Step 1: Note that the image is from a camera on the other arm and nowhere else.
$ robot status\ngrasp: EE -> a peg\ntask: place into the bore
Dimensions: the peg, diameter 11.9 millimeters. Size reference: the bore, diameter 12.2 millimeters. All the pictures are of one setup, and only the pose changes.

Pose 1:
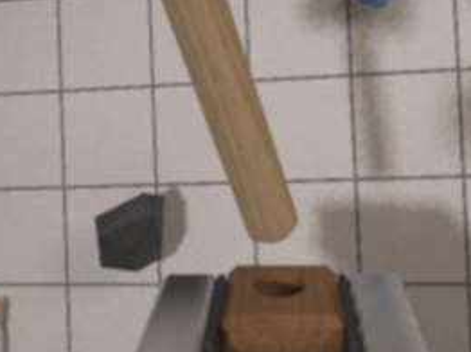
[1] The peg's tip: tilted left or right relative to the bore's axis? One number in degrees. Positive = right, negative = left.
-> 16
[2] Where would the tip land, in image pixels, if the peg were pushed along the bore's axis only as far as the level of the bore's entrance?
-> [275, 280]
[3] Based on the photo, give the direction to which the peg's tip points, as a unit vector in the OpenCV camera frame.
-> [0.27, 0.88, 0.40]

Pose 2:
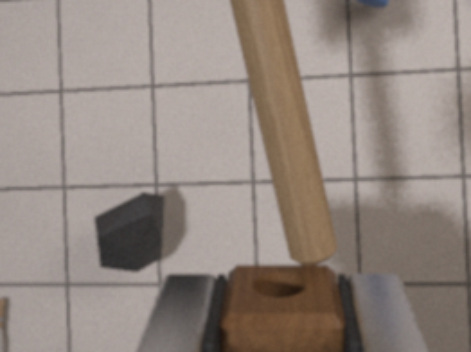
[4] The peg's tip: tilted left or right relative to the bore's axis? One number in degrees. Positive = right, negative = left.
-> 12
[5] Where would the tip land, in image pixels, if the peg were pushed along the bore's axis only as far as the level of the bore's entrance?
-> [314, 263]
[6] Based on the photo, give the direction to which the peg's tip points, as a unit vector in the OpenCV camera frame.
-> [0.22, 0.96, 0.19]

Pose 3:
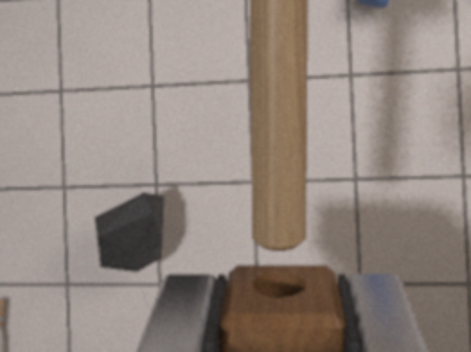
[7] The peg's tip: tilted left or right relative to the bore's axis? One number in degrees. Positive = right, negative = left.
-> 0
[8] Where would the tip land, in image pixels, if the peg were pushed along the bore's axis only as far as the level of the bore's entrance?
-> [279, 288]
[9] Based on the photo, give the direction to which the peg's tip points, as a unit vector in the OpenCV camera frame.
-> [0.00, 0.98, 0.19]

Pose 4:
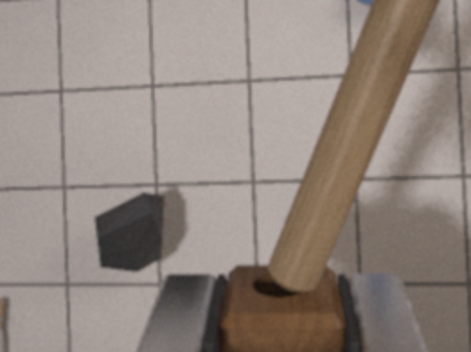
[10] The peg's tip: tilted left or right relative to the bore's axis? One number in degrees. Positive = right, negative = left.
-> -20
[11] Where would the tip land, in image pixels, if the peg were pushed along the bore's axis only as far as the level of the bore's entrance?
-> [290, 289]
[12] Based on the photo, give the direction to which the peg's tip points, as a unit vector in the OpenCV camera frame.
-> [-0.34, 0.90, 0.26]

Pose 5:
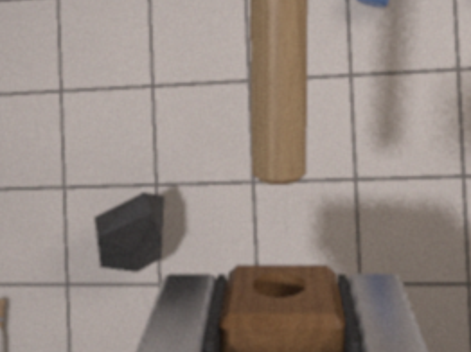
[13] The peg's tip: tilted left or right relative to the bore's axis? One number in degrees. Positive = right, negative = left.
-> 0
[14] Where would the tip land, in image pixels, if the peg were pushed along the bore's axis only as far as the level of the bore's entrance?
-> [279, 284]
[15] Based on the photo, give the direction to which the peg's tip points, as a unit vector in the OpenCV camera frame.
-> [0.00, 0.98, 0.19]

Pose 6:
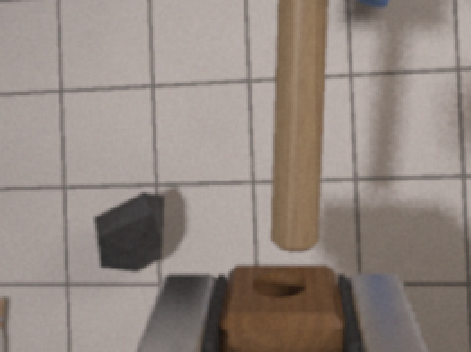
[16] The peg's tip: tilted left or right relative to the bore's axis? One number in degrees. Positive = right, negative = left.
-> -2
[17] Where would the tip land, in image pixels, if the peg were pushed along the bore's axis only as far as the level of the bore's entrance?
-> [294, 255]
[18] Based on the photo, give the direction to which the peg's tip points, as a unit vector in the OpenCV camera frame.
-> [-0.03, 0.98, 0.18]

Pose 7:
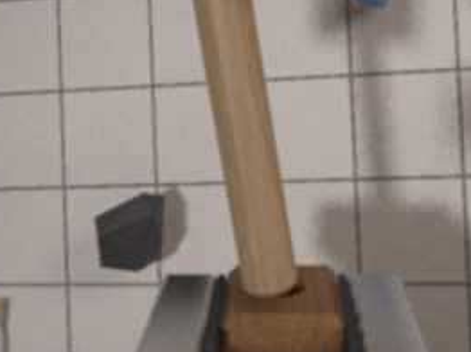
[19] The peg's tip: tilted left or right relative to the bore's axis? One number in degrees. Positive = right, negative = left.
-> 9
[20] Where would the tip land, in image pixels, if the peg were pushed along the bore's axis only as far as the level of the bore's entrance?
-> [271, 297]
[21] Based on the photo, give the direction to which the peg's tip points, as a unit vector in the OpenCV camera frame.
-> [0.16, 0.98, 0.14]

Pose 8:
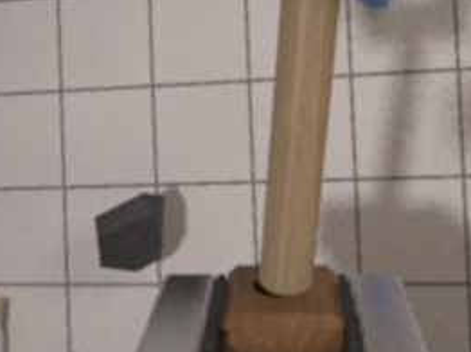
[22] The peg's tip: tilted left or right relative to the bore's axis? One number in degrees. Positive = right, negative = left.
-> -5
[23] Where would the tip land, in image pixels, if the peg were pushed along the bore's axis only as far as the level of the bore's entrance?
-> [285, 288]
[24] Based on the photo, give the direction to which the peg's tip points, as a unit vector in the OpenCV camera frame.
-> [-0.08, 0.97, 0.22]
